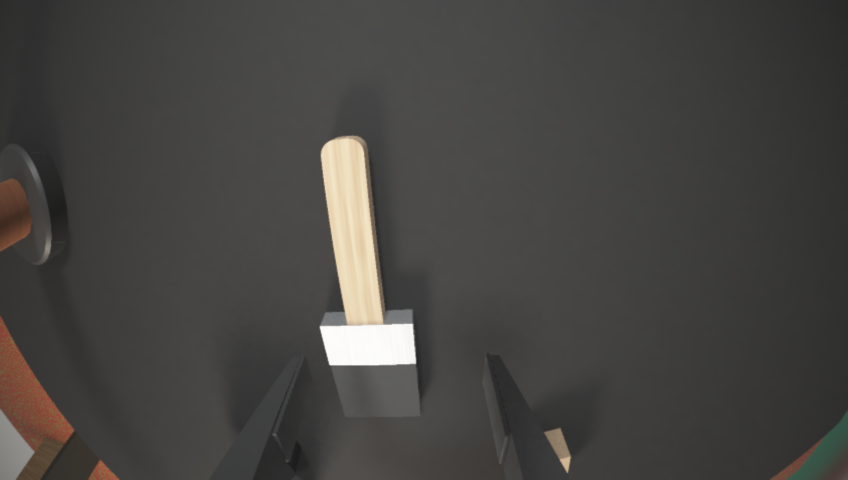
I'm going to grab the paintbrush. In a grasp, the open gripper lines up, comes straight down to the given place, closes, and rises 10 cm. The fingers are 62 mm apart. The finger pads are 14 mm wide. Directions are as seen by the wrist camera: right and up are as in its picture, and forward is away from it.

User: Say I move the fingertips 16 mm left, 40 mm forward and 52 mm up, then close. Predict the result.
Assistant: It's held firmly, and lifts cleanly.

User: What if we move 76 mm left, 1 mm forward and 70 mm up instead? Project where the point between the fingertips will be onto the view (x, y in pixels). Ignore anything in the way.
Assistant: (202, 176)

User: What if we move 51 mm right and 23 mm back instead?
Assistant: (559, 392)

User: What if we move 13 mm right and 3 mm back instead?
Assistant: (432, 374)

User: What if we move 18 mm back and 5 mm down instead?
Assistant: (391, 405)
